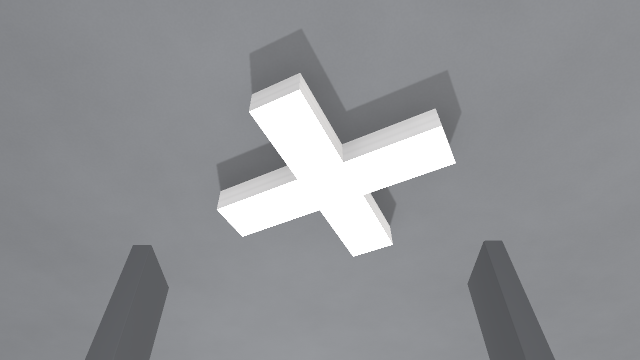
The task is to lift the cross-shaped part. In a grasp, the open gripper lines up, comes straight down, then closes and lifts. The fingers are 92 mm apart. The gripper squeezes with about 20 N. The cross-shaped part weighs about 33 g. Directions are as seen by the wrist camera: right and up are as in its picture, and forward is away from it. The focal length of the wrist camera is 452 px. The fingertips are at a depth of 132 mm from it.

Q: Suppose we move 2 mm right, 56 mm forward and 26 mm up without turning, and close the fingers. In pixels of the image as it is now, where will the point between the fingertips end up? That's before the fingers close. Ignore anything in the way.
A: (323, 178)

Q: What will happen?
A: It's held firmly, and lifts cleanly.

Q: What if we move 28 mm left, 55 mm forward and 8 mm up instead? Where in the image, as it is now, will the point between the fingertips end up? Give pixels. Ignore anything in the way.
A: (250, 220)

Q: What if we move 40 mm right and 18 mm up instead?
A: (453, 204)

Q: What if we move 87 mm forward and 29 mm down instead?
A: (318, 290)

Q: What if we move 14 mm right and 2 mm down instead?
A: (365, 273)

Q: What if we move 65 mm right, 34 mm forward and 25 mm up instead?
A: (494, 179)
